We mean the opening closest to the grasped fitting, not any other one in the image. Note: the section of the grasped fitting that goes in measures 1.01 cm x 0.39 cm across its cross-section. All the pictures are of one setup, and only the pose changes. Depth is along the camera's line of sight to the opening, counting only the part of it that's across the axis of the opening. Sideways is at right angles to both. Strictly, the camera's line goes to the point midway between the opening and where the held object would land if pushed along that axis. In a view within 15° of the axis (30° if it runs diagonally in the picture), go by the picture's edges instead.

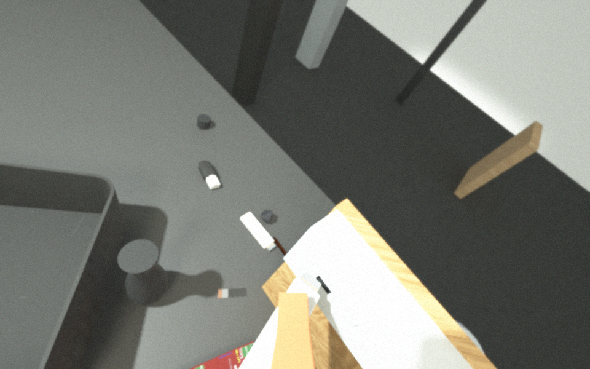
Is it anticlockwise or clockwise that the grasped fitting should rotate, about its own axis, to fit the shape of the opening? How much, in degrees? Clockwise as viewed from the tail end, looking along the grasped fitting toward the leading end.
1.9 degrees anticlockwise
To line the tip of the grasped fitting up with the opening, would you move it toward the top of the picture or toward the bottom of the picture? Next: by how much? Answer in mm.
6 mm down
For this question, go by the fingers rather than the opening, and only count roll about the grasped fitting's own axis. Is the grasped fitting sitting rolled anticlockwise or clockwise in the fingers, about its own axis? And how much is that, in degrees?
30.3 degrees clockwise
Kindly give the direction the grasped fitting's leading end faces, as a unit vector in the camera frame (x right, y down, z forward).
[0.51, -0.58, 0.64]
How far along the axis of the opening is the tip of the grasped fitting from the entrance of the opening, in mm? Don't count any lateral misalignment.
8 mm

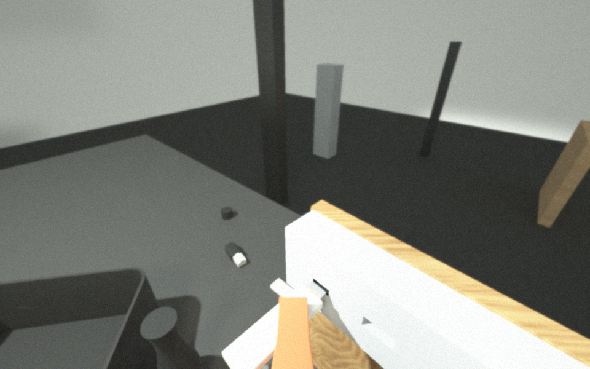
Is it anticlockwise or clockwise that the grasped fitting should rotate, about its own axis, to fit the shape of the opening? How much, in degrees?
0.0 degrees
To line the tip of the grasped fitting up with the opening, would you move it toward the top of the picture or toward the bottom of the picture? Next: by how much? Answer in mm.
0 mm
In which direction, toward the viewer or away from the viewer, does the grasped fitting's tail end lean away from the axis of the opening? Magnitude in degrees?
0.0 degrees
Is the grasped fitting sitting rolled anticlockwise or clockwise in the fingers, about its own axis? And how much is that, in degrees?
0.0 degrees
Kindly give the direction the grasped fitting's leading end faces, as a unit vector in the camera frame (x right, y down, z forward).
[0.71, -0.36, 0.60]
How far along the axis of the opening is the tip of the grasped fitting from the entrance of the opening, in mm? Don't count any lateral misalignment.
2 mm

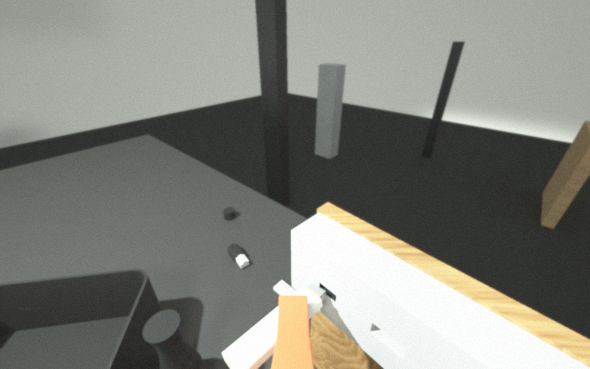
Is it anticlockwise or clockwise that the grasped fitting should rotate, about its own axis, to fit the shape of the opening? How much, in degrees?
15.5 degrees clockwise
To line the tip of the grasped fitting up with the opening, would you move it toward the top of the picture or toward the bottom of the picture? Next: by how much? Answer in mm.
4 mm down
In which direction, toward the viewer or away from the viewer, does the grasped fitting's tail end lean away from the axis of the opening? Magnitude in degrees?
0.3 degrees away
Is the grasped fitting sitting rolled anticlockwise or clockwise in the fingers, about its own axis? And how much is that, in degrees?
15.5 degrees anticlockwise
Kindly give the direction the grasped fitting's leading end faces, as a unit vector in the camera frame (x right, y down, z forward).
[0.73, -0.35, 0.59]
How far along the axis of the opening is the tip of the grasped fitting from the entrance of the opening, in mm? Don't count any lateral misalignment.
1 mm
